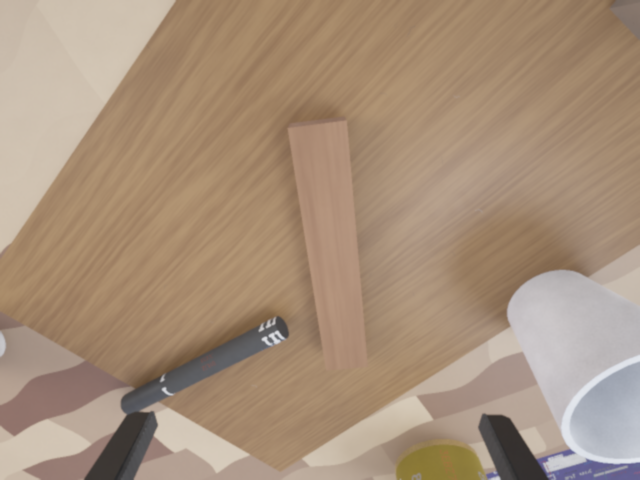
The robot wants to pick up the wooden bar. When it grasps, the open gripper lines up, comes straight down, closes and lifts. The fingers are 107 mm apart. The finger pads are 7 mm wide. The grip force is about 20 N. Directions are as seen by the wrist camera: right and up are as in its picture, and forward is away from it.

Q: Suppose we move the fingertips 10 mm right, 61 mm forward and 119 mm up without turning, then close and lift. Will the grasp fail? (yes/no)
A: no

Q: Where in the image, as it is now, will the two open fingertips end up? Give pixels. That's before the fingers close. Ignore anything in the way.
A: (233, 121) and (444, 123)
